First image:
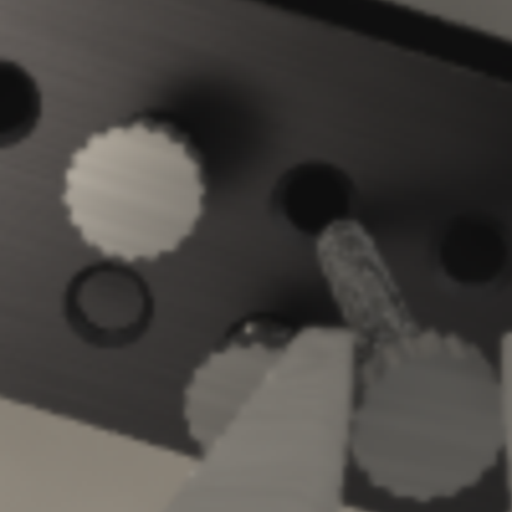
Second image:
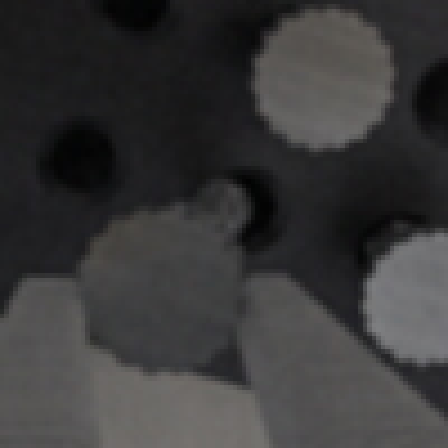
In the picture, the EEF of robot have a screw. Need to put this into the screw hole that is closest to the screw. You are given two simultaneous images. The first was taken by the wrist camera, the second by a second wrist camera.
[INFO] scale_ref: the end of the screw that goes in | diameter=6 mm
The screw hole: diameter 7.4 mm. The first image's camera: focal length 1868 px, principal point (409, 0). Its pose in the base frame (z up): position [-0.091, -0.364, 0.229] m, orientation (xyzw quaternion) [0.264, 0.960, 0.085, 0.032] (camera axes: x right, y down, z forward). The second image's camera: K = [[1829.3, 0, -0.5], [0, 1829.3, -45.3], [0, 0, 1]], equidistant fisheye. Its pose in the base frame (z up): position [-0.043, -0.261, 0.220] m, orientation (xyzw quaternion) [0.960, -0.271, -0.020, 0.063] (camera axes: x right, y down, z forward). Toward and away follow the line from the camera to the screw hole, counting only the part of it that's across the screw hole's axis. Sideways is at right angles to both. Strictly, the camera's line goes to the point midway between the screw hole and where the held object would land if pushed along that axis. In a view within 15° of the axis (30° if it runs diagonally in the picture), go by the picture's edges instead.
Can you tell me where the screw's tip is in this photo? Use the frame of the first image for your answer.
(342, 245)
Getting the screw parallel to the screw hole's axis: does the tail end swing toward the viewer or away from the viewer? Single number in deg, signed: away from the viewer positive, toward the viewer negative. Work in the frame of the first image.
-2.4
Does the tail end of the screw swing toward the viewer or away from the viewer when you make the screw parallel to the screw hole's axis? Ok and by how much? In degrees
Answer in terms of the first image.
2.4 degrees toward
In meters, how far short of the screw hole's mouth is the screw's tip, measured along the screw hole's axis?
0.0068 m
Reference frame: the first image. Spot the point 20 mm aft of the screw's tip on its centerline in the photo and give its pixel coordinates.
(381, 324)
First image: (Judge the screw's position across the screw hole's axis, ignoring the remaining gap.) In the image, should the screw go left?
Yes
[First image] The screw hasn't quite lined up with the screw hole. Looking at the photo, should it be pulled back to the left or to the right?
It should be pulled back to the left.
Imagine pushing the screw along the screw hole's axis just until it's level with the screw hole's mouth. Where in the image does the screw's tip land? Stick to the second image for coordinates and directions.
(214, 190)
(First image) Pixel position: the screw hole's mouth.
(315, 206)
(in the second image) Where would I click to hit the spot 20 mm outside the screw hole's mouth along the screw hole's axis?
(270, 264)
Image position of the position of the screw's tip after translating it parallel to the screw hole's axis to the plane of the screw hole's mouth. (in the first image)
(345, 226)
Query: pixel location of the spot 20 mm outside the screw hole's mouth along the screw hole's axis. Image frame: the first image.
(302, 263)
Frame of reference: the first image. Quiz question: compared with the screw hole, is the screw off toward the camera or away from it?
Away from it
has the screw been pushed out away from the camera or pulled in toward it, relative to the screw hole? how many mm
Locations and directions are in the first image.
pushed out away from the camera, 1.7 mm
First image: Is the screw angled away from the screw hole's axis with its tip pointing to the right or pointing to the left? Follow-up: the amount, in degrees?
14.6 degrees left
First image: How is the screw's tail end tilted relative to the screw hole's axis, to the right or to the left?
Right
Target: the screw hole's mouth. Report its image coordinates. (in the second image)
(245, 210)
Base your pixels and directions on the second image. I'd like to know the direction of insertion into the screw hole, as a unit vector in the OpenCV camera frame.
[0.00, -0.13, 0.99]
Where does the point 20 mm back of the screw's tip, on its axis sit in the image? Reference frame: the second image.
(195, 244)
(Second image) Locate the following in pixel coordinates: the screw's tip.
(221, 206)
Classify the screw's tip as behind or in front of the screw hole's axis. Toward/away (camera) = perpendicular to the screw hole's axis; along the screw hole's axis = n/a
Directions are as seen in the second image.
In front
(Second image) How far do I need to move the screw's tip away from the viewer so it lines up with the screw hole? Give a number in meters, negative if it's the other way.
0.0036
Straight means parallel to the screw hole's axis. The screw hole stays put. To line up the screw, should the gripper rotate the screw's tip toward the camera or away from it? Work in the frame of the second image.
Rotate the tip 10.5° toward the camera.
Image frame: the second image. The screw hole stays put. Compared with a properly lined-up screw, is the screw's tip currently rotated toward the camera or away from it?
The tip is rotated 10.5° away from the camera.
